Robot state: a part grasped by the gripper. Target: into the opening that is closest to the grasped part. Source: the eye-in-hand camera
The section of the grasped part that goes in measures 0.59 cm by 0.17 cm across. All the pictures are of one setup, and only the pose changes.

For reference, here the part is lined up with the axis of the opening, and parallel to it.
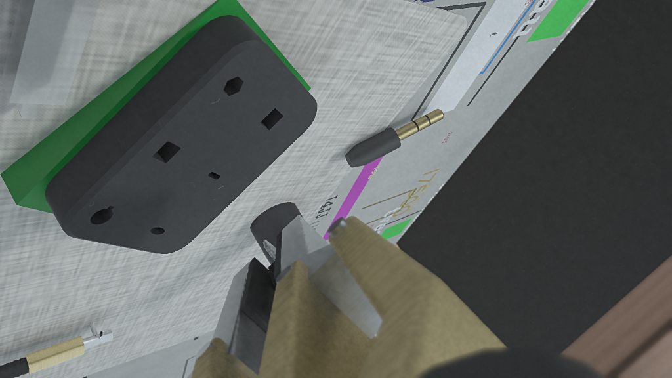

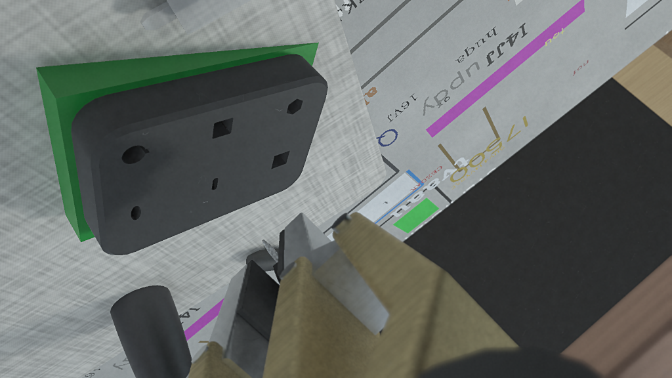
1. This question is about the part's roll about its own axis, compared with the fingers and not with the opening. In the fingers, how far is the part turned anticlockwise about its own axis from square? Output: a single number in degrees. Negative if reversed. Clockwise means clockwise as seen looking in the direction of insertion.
-21

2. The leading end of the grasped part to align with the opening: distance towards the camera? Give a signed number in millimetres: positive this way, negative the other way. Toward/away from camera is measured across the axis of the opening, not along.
-2.8

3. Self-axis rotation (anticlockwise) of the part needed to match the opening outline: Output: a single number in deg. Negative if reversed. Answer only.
-22
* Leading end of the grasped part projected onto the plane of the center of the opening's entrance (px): (215, 178)

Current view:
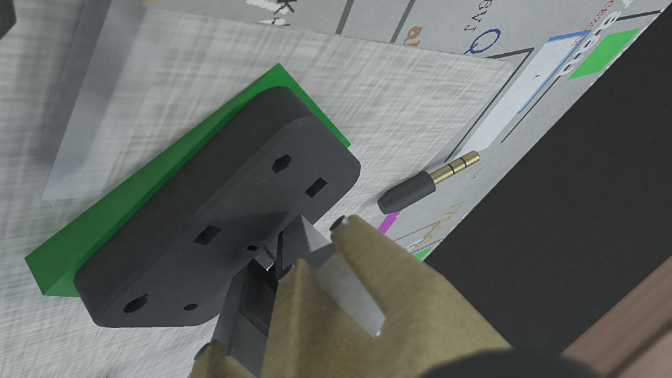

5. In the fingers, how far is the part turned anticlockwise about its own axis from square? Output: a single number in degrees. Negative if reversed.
9

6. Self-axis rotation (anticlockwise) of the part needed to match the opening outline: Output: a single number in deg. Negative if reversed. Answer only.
-10
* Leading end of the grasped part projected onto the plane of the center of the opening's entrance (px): (262, 241)

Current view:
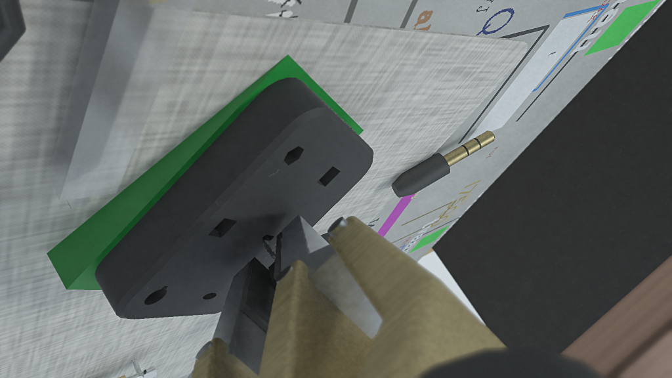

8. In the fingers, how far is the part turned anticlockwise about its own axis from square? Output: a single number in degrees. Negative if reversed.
0

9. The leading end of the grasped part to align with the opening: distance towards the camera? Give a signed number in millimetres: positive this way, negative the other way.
-0.4

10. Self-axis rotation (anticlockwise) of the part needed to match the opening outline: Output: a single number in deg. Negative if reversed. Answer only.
3
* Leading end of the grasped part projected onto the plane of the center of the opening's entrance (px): (264, 240)

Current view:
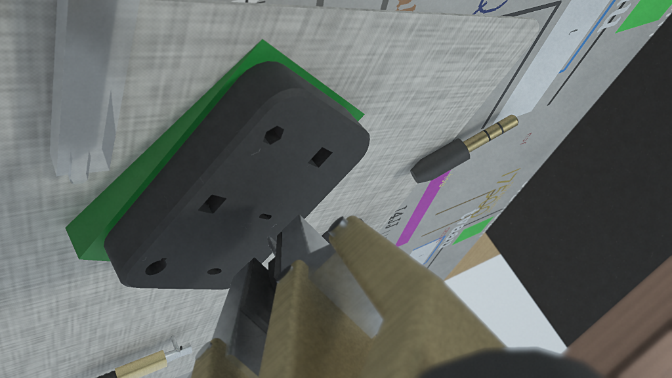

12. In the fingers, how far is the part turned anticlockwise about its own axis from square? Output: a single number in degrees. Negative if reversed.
1

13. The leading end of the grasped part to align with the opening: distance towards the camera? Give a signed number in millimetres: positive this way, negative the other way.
-3.4

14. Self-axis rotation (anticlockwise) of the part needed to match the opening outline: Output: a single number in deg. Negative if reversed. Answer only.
8
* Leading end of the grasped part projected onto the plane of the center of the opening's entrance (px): (255, 217)

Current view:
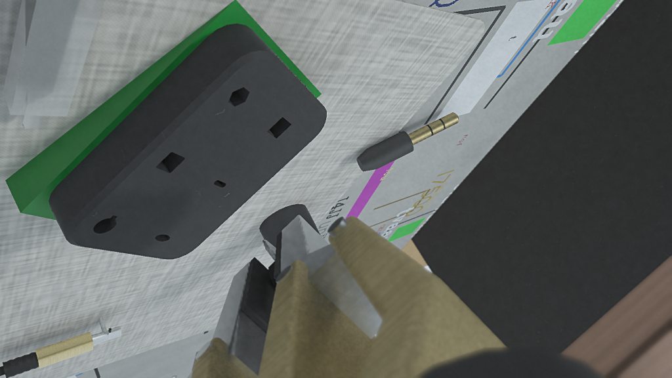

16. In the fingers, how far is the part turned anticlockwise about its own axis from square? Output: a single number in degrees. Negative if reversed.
1

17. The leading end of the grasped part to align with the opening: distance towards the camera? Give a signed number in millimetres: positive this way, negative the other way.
0.7

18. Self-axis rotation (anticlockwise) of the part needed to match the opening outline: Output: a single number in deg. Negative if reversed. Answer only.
1
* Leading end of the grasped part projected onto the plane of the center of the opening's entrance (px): (223, 182)
